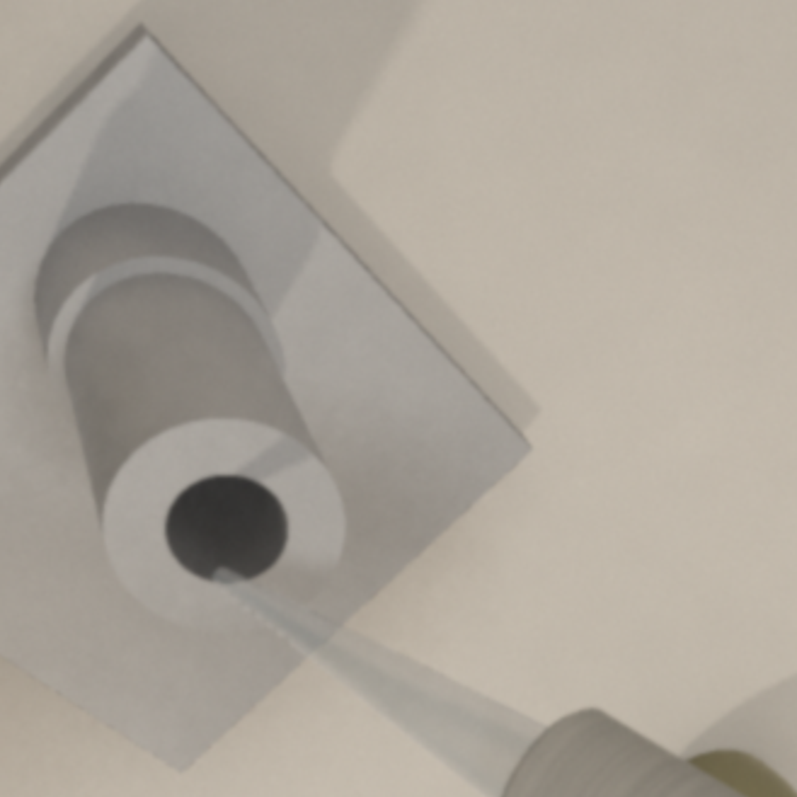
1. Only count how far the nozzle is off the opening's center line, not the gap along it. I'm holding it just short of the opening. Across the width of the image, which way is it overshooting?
To the left.
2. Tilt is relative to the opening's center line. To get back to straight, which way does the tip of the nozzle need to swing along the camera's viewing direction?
Away from the camera
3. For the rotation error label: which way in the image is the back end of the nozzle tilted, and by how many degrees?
Right, 30°
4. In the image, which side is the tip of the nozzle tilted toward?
Left
